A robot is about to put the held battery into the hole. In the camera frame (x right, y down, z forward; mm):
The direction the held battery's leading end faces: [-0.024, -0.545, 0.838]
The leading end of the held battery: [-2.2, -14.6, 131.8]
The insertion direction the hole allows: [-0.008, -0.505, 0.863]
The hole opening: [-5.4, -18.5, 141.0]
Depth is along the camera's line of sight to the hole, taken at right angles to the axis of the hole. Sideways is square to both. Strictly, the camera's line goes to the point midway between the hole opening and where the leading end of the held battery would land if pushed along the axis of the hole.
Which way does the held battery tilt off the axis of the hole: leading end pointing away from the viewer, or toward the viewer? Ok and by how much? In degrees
Toward, 3 degrees

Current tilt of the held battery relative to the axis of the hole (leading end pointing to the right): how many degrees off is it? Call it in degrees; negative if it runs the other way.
-1

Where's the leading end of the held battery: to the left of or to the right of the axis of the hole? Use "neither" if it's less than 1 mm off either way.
Right

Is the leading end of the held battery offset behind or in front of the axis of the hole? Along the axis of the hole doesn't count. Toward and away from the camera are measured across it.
In front
